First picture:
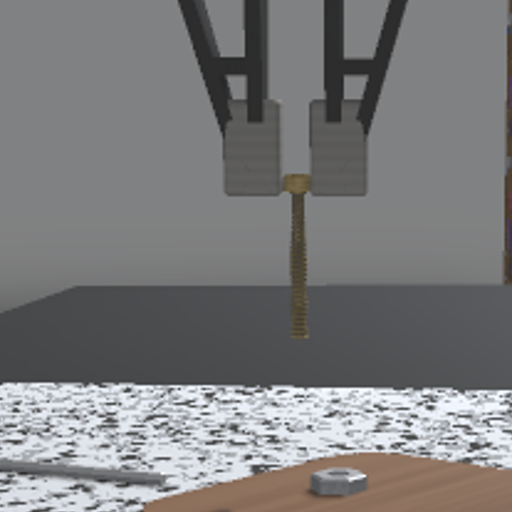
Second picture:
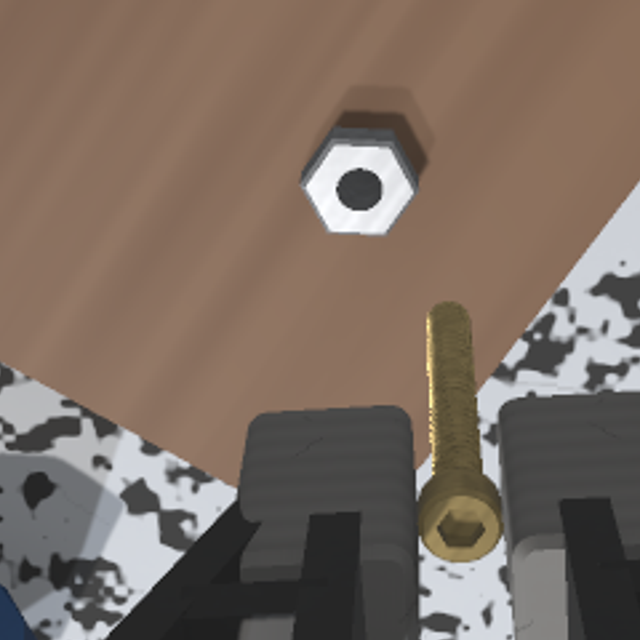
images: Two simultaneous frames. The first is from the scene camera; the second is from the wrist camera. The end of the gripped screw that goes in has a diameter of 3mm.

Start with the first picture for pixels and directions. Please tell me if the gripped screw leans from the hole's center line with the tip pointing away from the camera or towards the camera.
Away
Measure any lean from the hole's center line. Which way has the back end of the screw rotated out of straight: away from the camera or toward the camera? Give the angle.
Toward the camera, 3°
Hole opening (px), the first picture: x=338, y=473
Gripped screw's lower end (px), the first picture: x=299, y=337
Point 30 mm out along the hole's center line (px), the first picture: x=336, y=293
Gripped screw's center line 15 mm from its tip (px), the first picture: x=298, y=245
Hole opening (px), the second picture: x=359, y=189
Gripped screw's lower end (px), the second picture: x=448, y=319
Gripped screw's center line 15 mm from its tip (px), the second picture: x=454, y=427
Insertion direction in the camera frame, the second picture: [-0.03, -0.36, 0.93]
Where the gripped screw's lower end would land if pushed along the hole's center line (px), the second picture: x=437, y=185
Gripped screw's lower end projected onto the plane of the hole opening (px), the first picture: x=301, y=473
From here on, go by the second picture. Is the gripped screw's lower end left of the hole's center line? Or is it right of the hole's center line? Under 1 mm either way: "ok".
Right
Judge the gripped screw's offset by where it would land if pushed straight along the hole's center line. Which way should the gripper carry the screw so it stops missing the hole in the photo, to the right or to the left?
It should carry it to the left.
